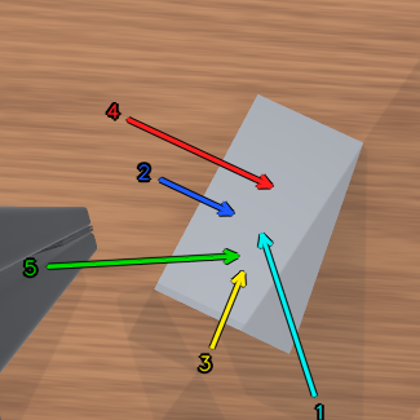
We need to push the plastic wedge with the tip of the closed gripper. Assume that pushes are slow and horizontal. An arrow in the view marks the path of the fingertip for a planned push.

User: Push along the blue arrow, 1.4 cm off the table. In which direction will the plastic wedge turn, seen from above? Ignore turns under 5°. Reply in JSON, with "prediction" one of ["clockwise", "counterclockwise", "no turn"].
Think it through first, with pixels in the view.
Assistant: The push goes from (161, 179) to (231, 213).
In the view, it goes mostly right.
The center of mass is at (260, 229).
The push's line passes through the center of mass.
Pushing right, through the center of mass, slides it with almost no turn.
Answer: {"prediction": "no turn"}
